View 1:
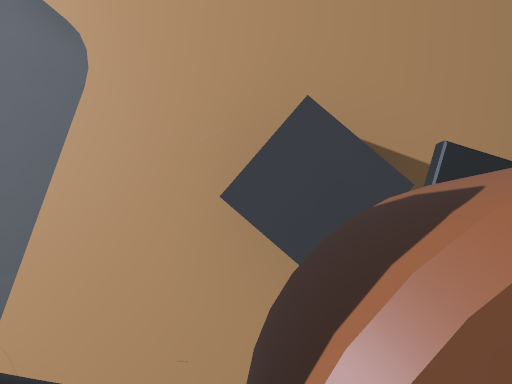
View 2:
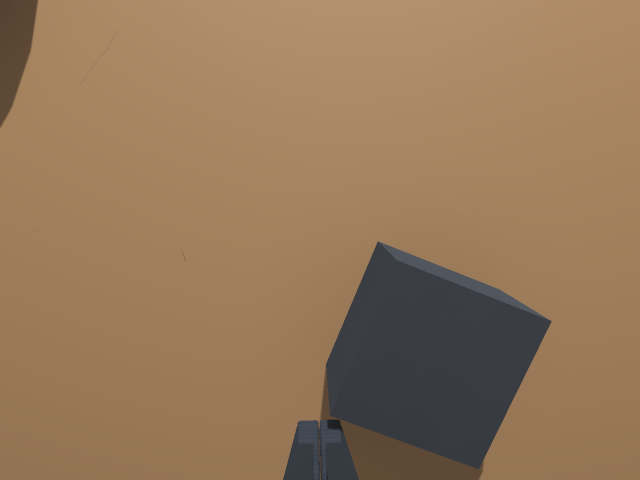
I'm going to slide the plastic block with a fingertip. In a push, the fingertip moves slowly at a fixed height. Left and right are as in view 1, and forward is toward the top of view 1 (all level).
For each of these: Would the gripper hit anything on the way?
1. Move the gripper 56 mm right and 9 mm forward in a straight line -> No
